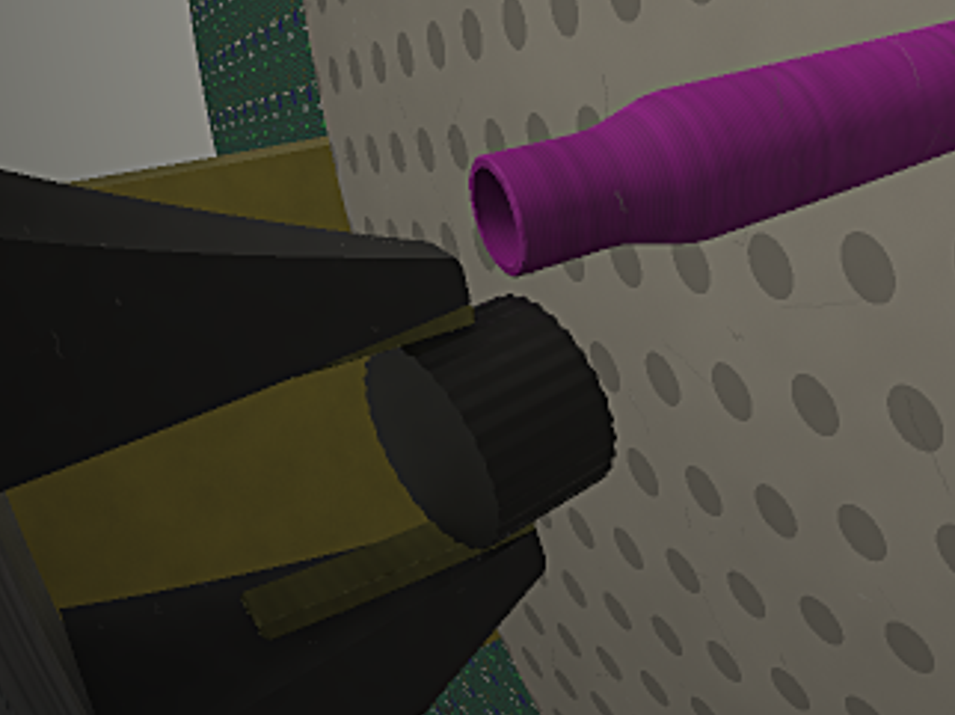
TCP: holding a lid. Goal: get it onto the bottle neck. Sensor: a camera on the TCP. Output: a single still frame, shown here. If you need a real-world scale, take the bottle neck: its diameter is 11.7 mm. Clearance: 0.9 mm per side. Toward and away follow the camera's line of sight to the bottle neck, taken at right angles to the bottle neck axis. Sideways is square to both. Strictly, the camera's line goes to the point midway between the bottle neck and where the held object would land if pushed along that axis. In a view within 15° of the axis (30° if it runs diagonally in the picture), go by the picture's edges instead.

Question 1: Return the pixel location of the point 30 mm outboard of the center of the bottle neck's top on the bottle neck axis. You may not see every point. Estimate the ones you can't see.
(206, 289)
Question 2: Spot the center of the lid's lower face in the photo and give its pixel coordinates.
(544, 390)
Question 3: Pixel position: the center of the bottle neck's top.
(495, 217)
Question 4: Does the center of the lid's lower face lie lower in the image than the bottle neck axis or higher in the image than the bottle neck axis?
lower
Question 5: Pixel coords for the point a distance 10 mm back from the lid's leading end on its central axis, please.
(465, 430)
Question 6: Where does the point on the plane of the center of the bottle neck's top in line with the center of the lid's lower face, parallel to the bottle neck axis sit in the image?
(562, 384)
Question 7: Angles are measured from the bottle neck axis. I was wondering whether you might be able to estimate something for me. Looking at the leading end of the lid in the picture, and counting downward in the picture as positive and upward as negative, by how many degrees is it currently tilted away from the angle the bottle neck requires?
-4°
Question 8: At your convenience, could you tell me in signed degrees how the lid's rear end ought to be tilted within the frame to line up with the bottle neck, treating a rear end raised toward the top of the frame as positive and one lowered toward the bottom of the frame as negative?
+4°
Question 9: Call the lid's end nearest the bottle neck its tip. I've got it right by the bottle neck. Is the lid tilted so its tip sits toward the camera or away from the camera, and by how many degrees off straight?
Tip away from the camera, 11°
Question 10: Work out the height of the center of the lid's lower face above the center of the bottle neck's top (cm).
0.20 cm
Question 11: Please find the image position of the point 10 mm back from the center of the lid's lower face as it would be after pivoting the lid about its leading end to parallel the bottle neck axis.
(454, 424)
